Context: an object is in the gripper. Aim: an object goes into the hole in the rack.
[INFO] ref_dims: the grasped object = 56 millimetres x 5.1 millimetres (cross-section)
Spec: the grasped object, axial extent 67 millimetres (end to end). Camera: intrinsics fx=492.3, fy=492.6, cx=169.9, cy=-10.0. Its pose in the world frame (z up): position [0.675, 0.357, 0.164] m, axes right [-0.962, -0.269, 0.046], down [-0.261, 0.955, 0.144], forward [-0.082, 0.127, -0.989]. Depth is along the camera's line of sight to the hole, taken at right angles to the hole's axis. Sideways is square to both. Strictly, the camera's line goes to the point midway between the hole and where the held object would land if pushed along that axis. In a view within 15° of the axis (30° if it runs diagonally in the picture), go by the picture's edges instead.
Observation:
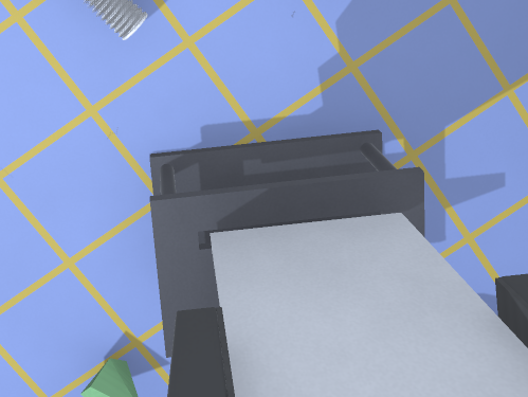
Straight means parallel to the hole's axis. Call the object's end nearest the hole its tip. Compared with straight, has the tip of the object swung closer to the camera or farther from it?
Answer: farther
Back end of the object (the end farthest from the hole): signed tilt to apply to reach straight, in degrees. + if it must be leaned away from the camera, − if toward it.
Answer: 6°
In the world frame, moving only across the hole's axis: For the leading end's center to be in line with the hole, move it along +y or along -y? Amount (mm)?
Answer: +y, 3.4 mm
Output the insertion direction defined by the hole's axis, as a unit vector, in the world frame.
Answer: [0.00, 0.00, -1.00]
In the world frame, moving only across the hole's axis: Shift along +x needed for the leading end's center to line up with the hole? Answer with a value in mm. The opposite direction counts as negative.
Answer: 1.9
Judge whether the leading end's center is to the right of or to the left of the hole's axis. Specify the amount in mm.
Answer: right, 3.7 mm
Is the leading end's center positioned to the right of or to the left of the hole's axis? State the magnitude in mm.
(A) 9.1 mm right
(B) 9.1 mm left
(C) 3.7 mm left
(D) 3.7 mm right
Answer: D
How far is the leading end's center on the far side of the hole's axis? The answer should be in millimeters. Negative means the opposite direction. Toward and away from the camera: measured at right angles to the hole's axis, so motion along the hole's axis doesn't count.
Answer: -1.3
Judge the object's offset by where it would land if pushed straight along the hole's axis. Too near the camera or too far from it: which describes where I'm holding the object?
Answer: Too near the camera.
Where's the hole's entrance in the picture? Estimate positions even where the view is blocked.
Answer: (292, 230)
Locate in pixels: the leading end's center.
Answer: (306, 230)
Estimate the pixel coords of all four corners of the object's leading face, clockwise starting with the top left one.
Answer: (209, 232), (400, 212), (402, 229), (211, 249)
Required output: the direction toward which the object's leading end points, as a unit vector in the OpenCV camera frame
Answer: [0.00, -0.05, 1.00]
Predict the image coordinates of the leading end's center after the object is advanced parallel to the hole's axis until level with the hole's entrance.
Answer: (301, 221)
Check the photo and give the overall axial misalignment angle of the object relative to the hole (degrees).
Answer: 6°
